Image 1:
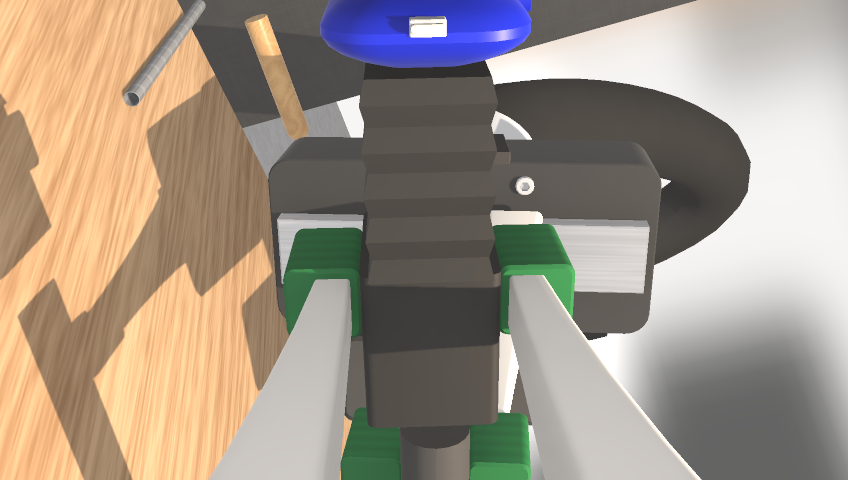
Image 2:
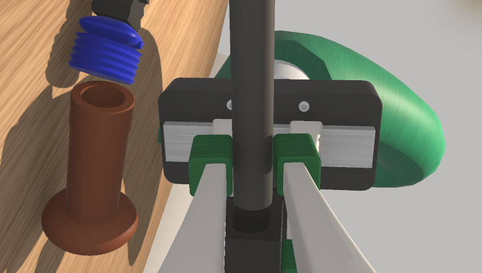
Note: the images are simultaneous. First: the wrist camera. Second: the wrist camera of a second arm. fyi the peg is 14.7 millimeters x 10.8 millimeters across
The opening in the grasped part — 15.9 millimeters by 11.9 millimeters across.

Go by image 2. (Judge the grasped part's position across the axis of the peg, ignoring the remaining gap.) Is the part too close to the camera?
No.

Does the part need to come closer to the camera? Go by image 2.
Yes.

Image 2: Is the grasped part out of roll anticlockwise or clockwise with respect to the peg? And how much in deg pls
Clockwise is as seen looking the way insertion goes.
0 degrees

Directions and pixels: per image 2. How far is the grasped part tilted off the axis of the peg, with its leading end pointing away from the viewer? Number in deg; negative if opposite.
-1

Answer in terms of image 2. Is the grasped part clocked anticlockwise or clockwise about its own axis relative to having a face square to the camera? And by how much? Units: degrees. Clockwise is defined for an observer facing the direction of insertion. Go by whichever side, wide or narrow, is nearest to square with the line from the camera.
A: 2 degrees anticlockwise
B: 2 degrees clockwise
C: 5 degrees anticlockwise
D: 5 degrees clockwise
C

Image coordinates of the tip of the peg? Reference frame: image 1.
(434, 419)

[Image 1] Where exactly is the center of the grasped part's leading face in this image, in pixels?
(429, 382)

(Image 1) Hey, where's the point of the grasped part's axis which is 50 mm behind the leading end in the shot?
(424, 50)

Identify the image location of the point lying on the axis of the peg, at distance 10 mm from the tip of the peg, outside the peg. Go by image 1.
(434, 364)

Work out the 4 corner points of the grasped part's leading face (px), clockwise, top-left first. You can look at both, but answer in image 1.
(370, 345), (483, 341), (498, 425), (366, 429)

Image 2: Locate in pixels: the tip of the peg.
(253, 196)

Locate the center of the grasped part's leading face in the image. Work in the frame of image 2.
(251, 217)

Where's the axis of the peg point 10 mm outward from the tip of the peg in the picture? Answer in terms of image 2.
(253, 226)

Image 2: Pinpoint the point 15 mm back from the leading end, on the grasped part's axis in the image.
(251, 258)

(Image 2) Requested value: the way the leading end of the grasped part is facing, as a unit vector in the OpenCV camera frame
[-0.01, -0.91, -0.42]

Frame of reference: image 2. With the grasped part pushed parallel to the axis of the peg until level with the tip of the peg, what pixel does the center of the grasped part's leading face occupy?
(251, 194)

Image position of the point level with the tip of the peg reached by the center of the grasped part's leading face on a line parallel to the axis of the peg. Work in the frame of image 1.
(430, 425)
